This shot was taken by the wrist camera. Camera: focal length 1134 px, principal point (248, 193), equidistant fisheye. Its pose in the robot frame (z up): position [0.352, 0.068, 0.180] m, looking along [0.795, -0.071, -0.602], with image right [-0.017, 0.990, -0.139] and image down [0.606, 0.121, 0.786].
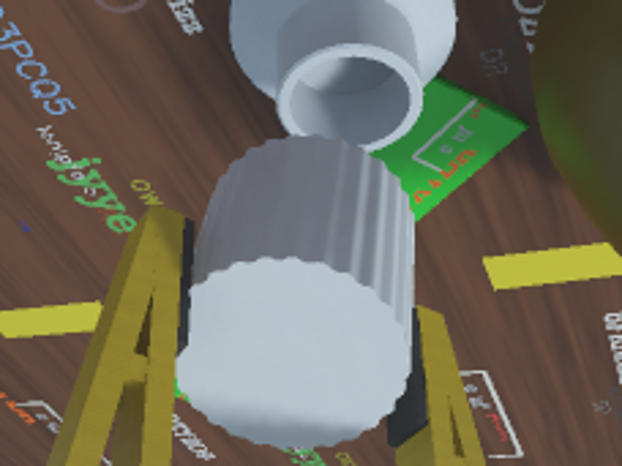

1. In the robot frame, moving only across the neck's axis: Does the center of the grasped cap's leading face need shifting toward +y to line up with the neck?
yes

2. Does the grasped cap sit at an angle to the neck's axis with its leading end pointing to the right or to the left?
right

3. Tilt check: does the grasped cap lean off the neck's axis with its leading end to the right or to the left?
right

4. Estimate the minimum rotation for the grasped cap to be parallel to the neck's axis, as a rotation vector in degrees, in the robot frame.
[-8, 15, -3]

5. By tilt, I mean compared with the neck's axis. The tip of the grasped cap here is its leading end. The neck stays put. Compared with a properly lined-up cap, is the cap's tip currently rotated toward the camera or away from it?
The tip is rotated 17° away from the camera.

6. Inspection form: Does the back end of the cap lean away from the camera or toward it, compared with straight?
The back end leans 17° toward the camera.

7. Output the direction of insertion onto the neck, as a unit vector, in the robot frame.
[0.11, -0.13, -0.98]
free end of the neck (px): (350, 103)
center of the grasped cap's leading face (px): (311, 226)
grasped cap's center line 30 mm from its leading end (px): (287, 358)
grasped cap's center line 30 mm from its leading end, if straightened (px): (318, 406)
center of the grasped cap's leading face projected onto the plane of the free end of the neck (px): (305, 104)
